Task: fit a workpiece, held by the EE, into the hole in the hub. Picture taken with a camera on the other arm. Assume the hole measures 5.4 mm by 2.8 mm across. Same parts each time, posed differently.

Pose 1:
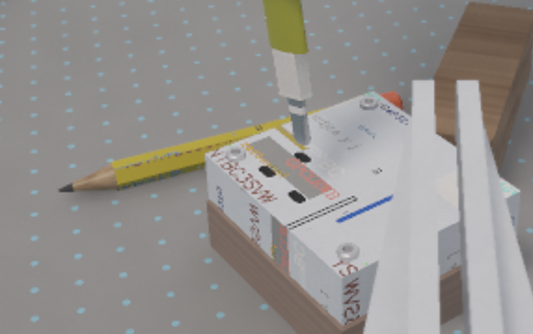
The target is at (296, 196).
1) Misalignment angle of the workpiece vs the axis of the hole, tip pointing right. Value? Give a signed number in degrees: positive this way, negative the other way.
6

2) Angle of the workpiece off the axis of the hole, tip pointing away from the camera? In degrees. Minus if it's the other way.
-7
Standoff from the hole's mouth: 12.3 mm

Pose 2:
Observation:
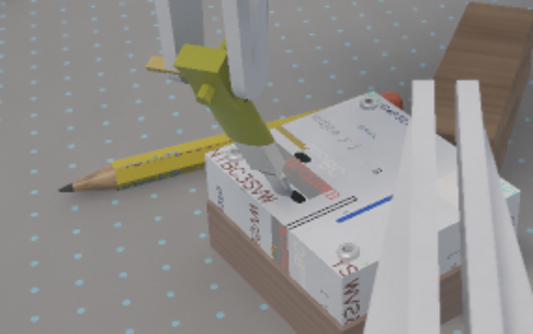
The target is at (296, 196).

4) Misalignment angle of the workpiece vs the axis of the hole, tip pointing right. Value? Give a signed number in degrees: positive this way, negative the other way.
17

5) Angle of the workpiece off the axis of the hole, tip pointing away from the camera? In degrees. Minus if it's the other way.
21
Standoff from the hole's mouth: 2.3 mm

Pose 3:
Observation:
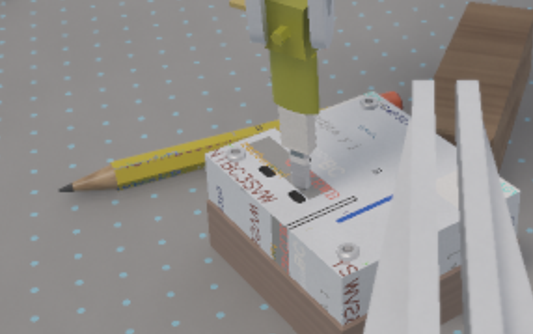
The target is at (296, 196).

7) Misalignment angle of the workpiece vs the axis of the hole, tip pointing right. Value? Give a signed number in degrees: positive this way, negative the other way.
1

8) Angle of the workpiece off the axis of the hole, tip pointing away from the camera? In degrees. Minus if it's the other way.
6
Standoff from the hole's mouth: 2.3 mm

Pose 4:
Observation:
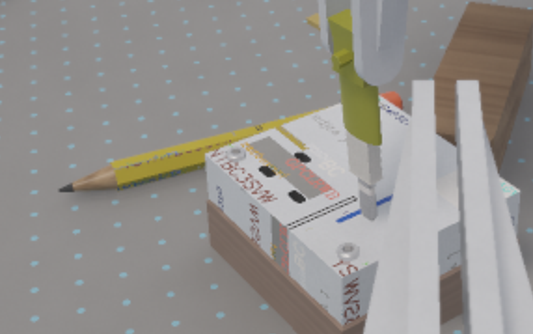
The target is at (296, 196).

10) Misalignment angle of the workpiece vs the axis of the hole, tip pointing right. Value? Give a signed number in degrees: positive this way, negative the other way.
4

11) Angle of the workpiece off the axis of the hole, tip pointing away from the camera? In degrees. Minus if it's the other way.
3
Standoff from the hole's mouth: 0.2 mm

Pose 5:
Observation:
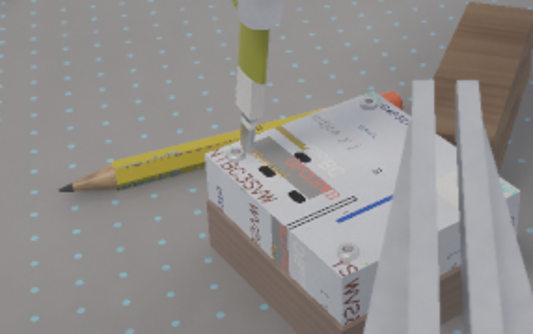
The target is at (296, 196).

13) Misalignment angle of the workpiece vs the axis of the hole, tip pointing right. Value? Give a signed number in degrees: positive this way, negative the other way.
-6

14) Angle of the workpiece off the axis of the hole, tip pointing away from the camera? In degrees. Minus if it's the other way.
6
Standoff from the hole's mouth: 2.4 mm

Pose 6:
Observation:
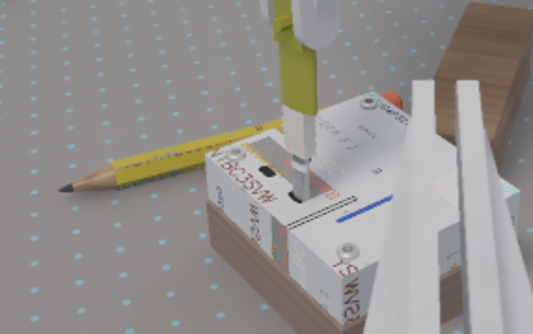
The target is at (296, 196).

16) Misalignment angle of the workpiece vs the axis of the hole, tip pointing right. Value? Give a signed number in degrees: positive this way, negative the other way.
0

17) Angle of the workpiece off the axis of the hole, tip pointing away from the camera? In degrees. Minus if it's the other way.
-6
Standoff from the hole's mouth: 0.3 mm

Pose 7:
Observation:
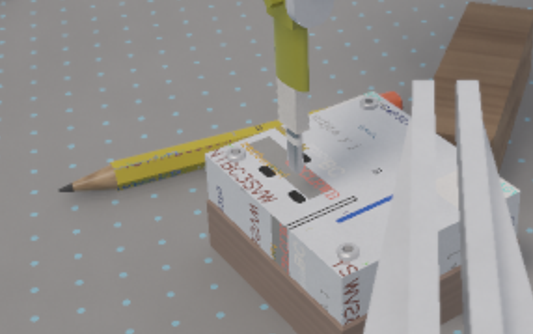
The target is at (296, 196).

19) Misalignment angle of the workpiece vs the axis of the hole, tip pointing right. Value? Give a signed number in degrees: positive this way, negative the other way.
0

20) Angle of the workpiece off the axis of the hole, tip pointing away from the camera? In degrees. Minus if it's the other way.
0
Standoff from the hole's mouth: 7.5 mm
